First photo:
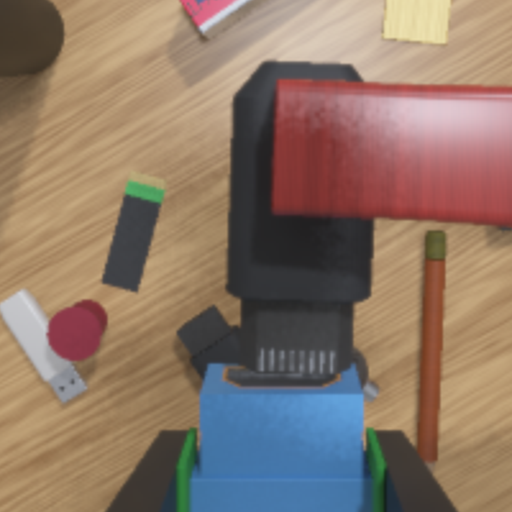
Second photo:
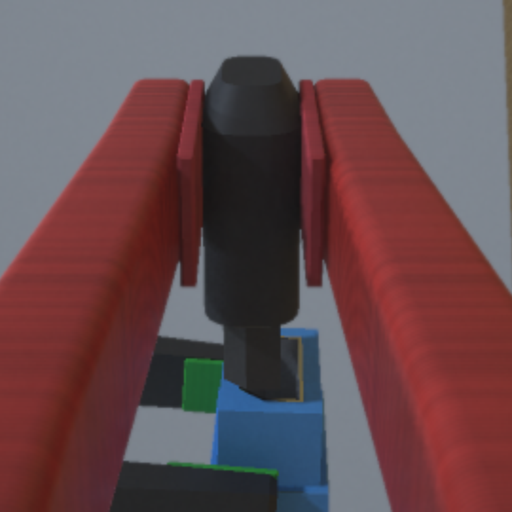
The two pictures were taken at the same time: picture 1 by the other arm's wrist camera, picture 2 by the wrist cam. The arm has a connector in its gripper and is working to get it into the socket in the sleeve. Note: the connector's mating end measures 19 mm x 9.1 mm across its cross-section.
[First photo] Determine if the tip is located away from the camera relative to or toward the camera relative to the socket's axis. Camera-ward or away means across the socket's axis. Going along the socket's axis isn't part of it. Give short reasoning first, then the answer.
The first photo: tip at (294, 365), socket at (281, 377)
The second photo: tip at (251, 356), socket at (271, 366)
Let g be the gap along the axis, d the offset away from the first photo's camera, and s the offset to the right in the first photo
s ≈ 2.3 mm
In the first photo it looks 1.9 mm out along the axis: 0.95 g + 0.31 d = 1.9
In the second photo it looks -3.3 mm across the axis (right is positive): 1.0 d - 0.01 s = -3.3
Solving: g = 3.1 mm, d = -3.3 mm
Final answer: toward
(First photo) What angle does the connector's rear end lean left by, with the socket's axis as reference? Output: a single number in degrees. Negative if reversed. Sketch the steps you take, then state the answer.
Tip at (294, 365)
50 mm back along its center line: (307, 68)
If it were straight, that would be at (295, 68)
The difference has a component of 11.8 px right
At about 6.05 px/mm, that's 11.8 / 6.05 = 2.0 mm
Its rear end leans asin(2.0 / 50) = 2° that way, so its tip points left
Final answer: -2
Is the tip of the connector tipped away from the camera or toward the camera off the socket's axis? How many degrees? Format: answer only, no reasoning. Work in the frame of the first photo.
1 degree away
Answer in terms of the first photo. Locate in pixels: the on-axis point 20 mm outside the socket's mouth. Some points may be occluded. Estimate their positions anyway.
(281, 262)
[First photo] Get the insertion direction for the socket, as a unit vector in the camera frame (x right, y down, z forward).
[0.00, 1.00, 0.05]
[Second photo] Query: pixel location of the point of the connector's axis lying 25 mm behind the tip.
(251, 222)
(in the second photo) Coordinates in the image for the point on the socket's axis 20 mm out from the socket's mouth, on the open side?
(274, 259)
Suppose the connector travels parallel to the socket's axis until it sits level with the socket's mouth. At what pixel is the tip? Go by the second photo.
(251, 373)
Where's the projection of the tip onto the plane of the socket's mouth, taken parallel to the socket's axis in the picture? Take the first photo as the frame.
(294, 384)
